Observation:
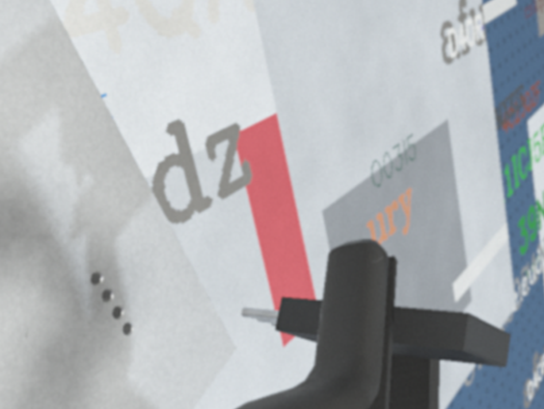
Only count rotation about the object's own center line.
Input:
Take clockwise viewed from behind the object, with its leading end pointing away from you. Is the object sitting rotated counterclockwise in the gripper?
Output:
Yes
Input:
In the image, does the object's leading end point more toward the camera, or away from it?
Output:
Away
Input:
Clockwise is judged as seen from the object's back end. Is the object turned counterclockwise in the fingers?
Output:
Yes
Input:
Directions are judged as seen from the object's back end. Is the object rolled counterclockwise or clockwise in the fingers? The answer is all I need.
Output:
Counterclockwise
